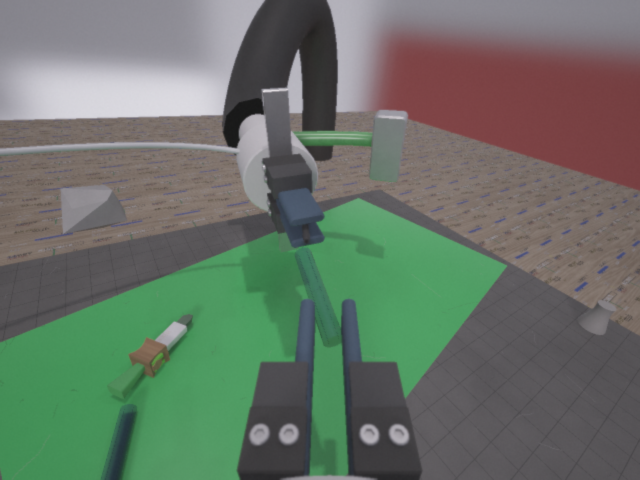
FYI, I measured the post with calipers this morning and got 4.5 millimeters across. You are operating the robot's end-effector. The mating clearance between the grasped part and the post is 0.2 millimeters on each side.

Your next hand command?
Swing the grasped part's tail end 11° to the left and 8° nearer to the camera, pivoting on its leading end. Shift the grasped part 3 mm to the right. Then guide it straight on.
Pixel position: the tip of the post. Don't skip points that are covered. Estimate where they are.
(306, 241)
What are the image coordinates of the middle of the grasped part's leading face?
(302, 253)
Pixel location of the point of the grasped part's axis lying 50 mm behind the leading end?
(331, 334)
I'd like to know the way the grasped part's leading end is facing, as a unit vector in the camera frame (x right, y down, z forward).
[-0.30, -0.67, 0.68]
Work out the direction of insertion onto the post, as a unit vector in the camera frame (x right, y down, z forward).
[-0.10, -0.59, 0.80]
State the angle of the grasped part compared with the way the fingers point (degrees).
21°
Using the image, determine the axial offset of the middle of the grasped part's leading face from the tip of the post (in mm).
10 mm
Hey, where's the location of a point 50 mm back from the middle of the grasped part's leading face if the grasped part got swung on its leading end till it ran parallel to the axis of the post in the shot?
(307, 329)
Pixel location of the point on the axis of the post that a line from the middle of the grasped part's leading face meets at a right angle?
(307, 252)
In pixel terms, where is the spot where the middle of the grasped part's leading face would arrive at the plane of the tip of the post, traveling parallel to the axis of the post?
(302, 241)
